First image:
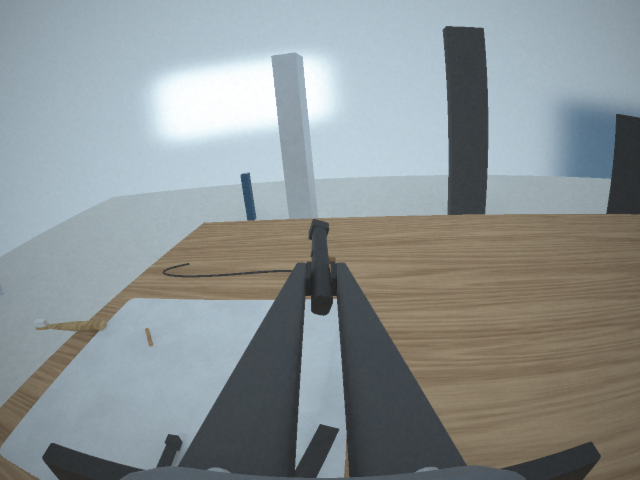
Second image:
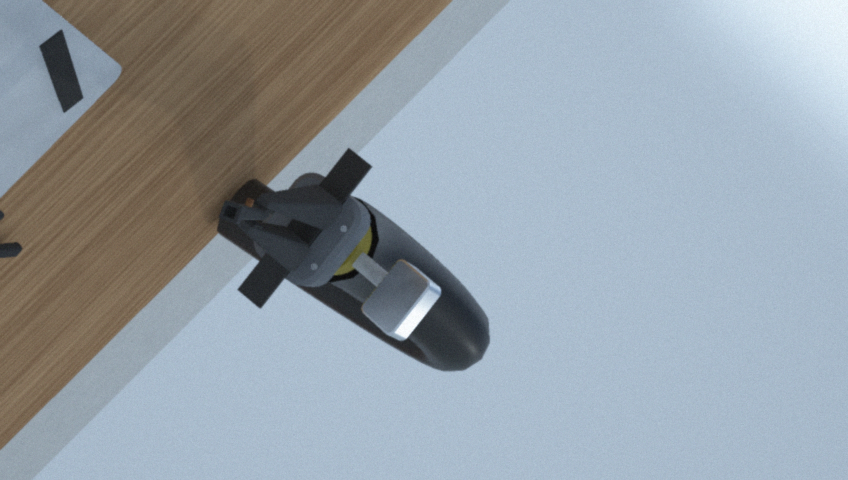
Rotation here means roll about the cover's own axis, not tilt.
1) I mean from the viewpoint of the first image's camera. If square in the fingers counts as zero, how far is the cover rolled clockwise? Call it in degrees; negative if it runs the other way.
17

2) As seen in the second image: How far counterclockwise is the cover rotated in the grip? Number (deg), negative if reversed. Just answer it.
17

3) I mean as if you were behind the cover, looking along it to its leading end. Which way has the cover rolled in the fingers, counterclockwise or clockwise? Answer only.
Clockwise
